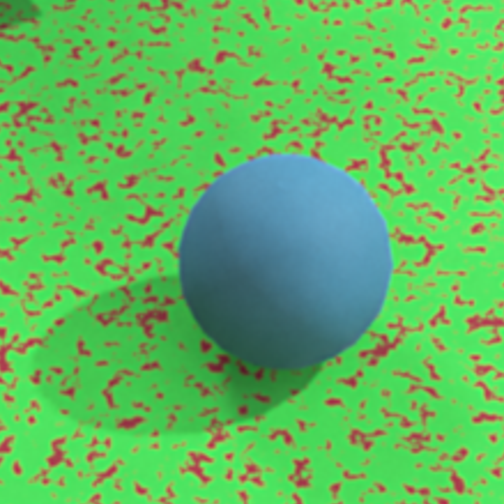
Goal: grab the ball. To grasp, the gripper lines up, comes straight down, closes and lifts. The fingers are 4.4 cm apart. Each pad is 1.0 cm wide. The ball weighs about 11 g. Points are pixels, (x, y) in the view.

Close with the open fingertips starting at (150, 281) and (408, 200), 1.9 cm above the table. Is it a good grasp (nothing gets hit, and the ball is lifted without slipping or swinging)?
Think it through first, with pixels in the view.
Way in: clear.
The fingers overlap it by 1.4 cm from their tips.
Width at the pads: 3.2 cm
Once gripped, the pads press on it about 10° from head-on.
Weight: about 11 g
Center of mass: (285, 262), 0.3 cm horizontally from the middle of where it's gripped
The pads can hold that.
Answer: Yes.
